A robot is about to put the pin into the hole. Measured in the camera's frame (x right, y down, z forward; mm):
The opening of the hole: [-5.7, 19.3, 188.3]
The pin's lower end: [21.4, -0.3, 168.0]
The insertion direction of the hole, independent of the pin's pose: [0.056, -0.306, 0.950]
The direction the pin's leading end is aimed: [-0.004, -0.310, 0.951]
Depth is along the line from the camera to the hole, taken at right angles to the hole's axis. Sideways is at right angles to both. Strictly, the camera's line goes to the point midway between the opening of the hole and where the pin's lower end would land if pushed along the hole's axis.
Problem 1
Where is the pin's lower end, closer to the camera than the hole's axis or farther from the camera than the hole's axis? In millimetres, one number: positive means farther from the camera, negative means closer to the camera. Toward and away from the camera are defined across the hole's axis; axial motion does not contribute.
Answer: -25.6
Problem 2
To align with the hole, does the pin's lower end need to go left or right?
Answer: Left
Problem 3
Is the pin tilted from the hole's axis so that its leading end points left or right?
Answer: Left
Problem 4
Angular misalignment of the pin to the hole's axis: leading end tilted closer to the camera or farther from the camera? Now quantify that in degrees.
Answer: Closer, 0.2 deg
